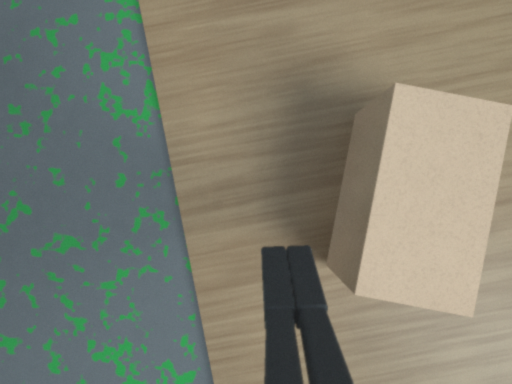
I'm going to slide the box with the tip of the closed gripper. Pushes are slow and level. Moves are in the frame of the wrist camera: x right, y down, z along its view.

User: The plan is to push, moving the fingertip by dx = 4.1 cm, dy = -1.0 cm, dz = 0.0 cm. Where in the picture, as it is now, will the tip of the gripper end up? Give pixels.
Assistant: [401, 227]

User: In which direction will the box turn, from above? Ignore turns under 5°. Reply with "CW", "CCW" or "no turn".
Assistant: CCW
